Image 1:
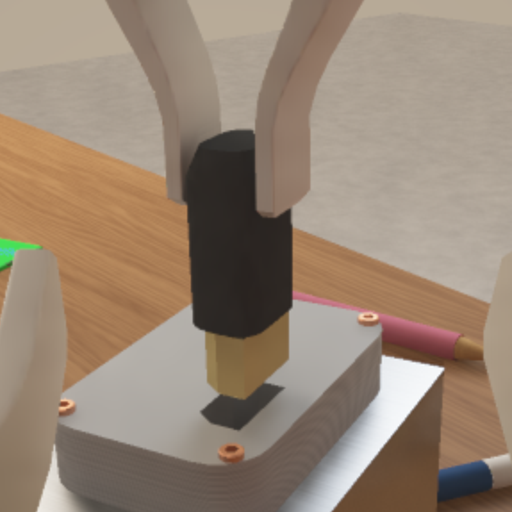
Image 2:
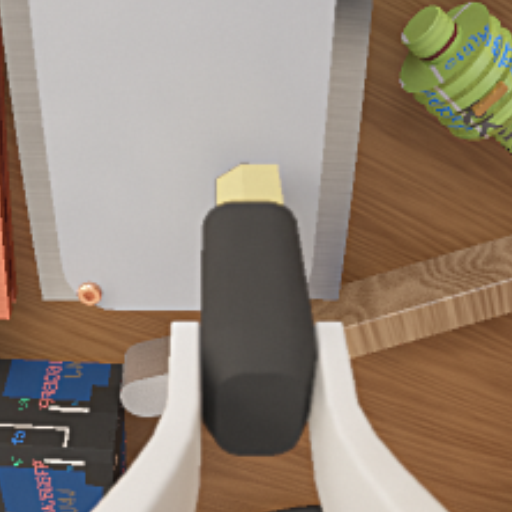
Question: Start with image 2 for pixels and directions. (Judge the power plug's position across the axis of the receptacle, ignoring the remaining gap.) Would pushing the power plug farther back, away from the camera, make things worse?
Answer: No

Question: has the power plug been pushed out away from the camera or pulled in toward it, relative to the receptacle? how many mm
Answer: pulled in toward the camera, 3 mm

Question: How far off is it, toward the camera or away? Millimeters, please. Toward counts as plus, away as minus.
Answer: +3 mm
